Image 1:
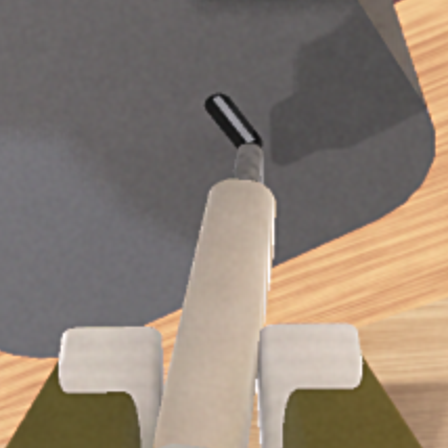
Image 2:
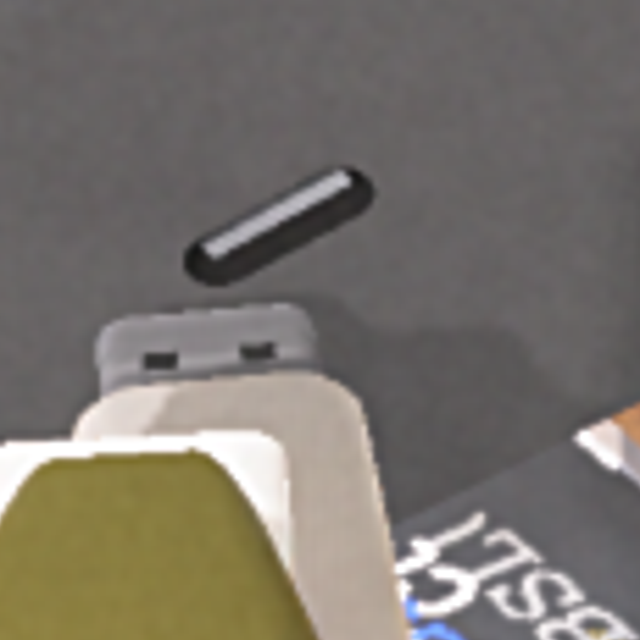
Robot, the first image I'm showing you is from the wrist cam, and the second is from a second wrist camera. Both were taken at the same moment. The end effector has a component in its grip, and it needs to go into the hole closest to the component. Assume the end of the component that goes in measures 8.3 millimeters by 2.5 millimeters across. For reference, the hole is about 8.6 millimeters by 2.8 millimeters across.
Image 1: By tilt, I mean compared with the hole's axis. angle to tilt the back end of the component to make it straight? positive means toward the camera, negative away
-3°

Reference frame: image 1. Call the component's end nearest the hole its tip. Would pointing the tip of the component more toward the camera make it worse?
No

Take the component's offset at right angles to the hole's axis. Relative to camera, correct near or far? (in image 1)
Near

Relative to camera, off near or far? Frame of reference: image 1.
Far

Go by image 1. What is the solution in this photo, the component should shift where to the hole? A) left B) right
A

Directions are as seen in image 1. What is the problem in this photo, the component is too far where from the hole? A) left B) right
B

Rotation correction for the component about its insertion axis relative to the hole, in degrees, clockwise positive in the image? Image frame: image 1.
-32

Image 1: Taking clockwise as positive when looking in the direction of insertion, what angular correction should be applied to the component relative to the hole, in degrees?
-32°

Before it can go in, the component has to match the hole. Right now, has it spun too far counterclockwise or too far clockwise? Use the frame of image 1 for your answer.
clockwise

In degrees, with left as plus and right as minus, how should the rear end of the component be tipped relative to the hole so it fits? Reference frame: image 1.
-9°
